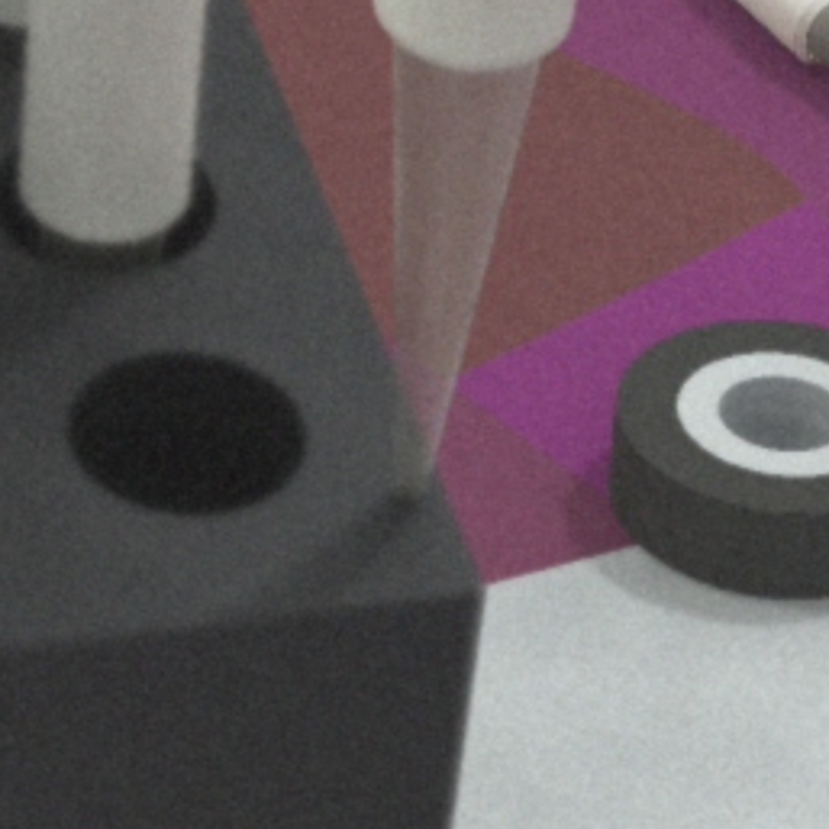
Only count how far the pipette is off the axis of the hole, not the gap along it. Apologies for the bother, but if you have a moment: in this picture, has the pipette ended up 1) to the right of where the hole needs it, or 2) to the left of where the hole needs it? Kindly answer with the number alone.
1
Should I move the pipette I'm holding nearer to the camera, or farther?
I should move it farther.
